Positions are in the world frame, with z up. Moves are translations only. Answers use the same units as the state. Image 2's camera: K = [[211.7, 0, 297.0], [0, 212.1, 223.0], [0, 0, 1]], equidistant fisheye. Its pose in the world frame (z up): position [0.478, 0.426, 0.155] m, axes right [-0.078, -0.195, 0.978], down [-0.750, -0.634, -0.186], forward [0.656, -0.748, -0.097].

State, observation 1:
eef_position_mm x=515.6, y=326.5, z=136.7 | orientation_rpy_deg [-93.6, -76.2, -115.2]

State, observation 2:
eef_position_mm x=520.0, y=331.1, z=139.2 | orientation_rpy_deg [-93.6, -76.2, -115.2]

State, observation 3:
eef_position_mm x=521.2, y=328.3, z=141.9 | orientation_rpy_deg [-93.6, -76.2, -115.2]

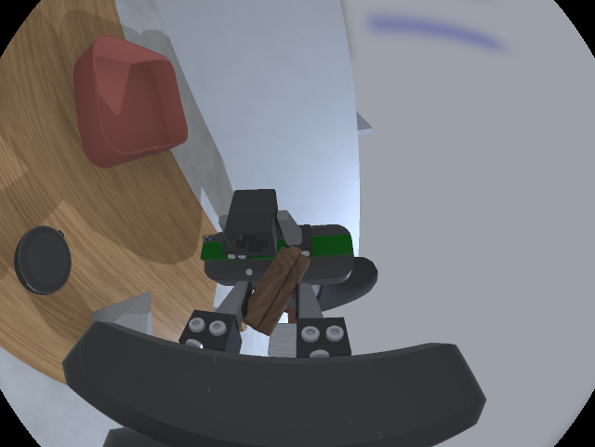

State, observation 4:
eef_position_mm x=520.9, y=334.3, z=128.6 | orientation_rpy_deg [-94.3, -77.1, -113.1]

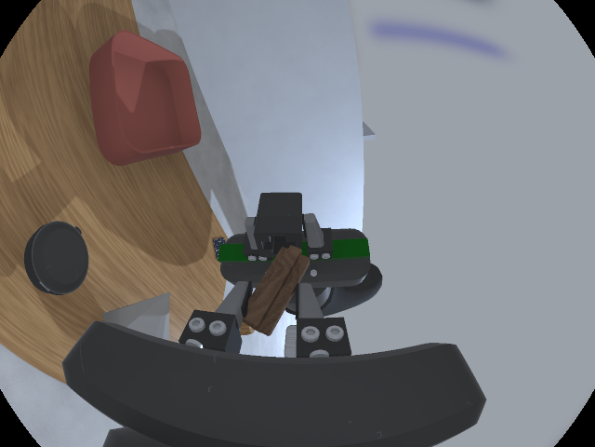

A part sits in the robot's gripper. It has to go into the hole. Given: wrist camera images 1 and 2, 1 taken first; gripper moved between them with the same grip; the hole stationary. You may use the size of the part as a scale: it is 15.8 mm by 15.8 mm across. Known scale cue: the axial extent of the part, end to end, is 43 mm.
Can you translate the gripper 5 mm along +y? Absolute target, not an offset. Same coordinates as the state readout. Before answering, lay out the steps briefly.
Now at x=520.9, y=334.3, z=128.6
Move by x=0.0, y=5.0, z=0.0
x: 520.9 + 0.0 = 520.9
y: 334.3 + 5.0 = 339.3
z: 128.6 + 0.0 = 128.6
Answer: x=520.9, y=339.3, z=128.6

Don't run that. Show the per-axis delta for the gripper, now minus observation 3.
x=-0.3, y=6.0, z=-13.3

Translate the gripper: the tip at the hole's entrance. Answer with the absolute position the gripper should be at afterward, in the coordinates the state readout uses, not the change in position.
x=527.9, y=334.3, z=119.4
